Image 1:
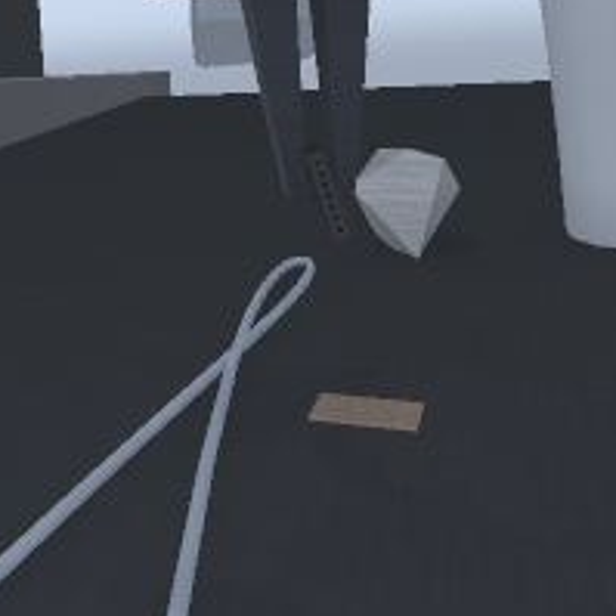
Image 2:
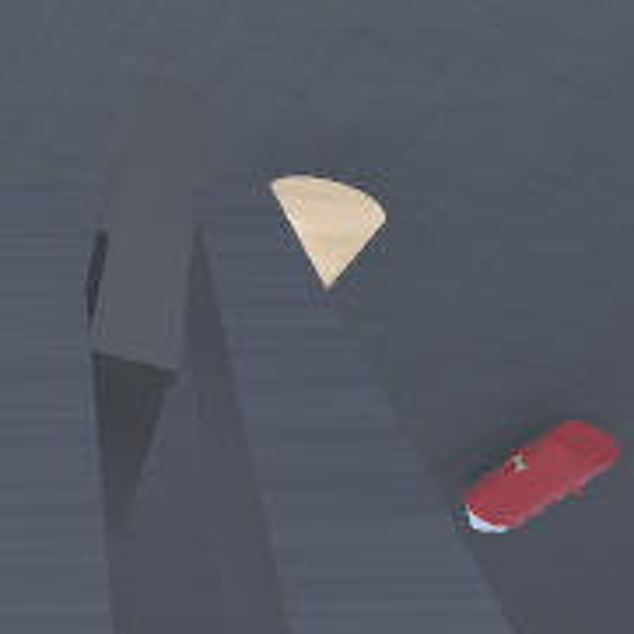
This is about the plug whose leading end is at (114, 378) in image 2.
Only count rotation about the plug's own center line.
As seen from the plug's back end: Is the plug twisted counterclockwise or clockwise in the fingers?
Clockwise
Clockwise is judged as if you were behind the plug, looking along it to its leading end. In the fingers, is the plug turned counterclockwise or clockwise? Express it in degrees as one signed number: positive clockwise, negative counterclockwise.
14
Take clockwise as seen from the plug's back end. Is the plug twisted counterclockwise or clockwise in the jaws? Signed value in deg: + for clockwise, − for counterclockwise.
14
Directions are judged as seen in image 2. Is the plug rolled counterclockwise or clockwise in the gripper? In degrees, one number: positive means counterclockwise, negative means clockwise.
-14
